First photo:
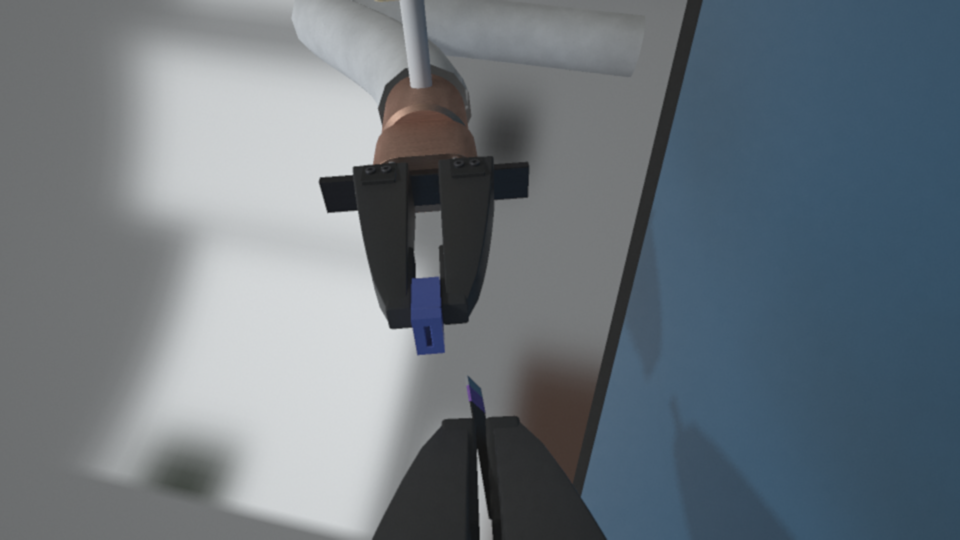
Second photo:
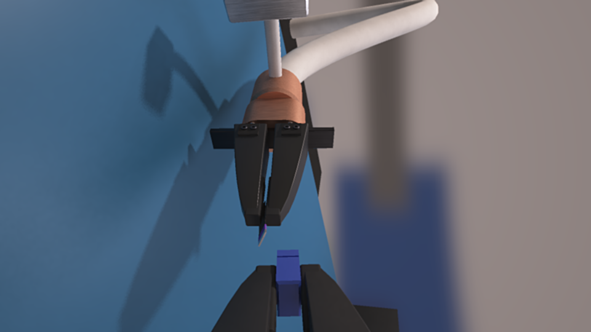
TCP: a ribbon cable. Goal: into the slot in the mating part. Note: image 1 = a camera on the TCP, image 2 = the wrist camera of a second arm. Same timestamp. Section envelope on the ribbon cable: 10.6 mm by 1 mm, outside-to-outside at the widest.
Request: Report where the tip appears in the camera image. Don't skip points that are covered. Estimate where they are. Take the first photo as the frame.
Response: x=473, y=382

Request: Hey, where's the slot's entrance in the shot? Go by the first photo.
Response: x=428, y=337

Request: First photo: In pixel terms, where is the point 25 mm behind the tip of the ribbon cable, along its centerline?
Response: x=485, y=450

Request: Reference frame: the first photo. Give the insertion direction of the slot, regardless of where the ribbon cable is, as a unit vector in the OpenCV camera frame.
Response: [-0.07, -0.64, 0.76]

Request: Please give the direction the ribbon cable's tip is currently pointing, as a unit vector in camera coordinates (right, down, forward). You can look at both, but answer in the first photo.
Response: [-0.14, -0.67, 0.73]

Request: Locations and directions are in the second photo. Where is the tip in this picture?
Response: x=262, y=239

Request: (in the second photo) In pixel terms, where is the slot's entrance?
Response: x=288, y=266

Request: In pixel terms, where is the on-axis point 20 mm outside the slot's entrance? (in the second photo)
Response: x=287, y=244

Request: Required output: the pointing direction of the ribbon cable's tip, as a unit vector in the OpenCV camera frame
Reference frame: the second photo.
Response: [0.08, 0.28, -0.96]

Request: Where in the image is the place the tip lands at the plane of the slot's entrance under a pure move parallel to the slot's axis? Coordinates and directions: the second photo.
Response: x=259, y=264

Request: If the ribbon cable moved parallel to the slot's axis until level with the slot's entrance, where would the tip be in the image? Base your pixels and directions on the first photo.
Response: x=468, y=331

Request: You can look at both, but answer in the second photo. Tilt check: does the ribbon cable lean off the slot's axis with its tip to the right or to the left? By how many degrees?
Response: Right, 4 degrees

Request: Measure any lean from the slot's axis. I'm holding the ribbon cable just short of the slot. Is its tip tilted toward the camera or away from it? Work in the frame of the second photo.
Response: Toward the camera.

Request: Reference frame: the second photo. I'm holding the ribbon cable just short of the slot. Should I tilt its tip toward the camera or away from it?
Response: Away from the camera.

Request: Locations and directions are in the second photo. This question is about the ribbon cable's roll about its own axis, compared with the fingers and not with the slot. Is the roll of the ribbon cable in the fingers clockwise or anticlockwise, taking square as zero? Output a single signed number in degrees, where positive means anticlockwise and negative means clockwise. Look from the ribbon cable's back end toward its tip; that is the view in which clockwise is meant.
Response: 26

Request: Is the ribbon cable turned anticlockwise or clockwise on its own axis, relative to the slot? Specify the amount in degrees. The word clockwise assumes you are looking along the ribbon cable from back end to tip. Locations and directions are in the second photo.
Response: Anticlockwise, 26 degrees

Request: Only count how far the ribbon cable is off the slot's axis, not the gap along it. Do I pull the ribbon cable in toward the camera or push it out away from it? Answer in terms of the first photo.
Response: Push it out away from the camera, 2.1 mm.

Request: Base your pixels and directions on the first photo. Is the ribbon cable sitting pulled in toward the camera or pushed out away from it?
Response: Pulled in toward the camera, 2.1 mm.

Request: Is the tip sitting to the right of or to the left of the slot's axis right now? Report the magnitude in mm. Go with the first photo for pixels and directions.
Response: Right, 15.3 mm
